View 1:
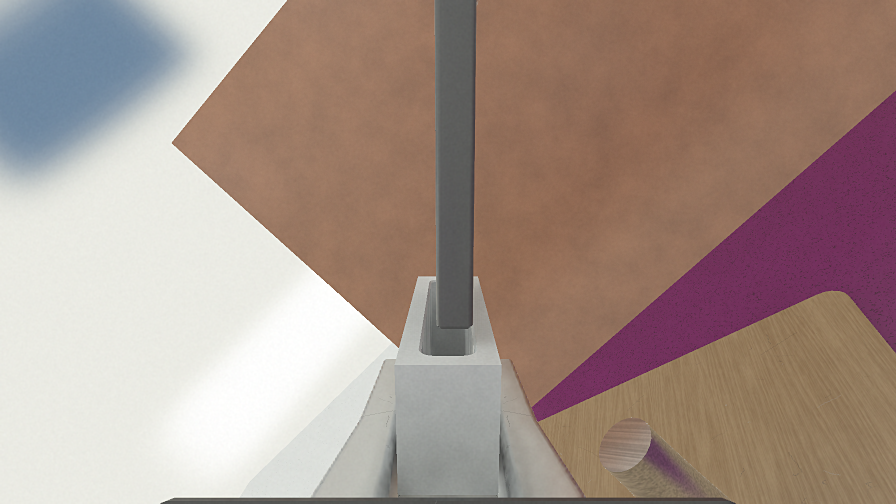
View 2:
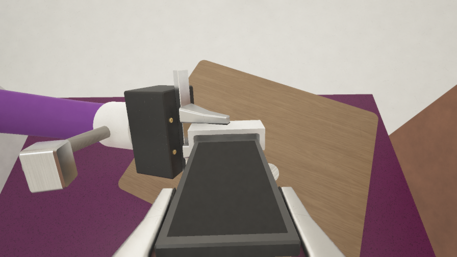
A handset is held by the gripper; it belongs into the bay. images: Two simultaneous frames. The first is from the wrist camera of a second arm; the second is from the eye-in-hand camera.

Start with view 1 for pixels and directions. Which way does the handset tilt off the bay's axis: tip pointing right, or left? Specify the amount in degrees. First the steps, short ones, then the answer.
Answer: Tip at (453, 292)
50 mm back along its center line: (453, 105)
If it were straight, that would be at (453, 105)
The difference has a component of 0.0 px right
At about 3.87 px/mm, that's 0.0 / 3.87 = 0.0 mm
Its rear end leans asin(0.0 / 50) = 0° that way
Answer: 0°
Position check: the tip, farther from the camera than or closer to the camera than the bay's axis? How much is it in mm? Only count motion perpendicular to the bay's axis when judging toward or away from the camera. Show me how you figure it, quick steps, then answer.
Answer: View 1: tip at (453, 292), bay at (448, 308)
View 2: tip at (226, 143), bay at (226, 140)
Let g be the gap along the axis, d the offset away from view 1's camera, and s the offset to the right in view 1
s ≈ 1.4 mm
In view 1 it looks 4.5 mm out along the axis: 0.95 g + 0.32 d = 4.5
In view 2 it looks 0.0 mm across the axis (right is positive): 1.0 d + 0.02 s = 0.0
Solving: g = 4.7 mm, d = 0.0 mm
Answer: 0.0 mm
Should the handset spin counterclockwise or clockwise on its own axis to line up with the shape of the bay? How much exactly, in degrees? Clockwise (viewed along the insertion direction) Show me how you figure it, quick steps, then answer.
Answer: Across its tip, its midline runs from (442, 292) to (463, 292)
Matched to the bay, that would run from (442, 292) to (463, 292)
So it's rolled about 0°
Answer: 0°
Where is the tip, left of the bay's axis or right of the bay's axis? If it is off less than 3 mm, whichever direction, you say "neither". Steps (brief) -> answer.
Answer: Tip at (453, 292), bay at (448, 308)
Gap along the axis ≈ 4.7 mm
Pushed straight in, it lands at (453, 308)
Its miss has a component of 5.0 px right
Scale that way ≈ 3.54 px/mm
Offset = 5.0 / 3.54 = 1.4 mm
Answer: neither
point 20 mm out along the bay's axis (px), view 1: (448, 238)
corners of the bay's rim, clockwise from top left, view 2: (193, 135), (259, 133), (259, 145), (194, 147)
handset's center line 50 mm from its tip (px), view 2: (226, 168)
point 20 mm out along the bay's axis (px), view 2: (226, 148)
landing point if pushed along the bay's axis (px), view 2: (226, 142)
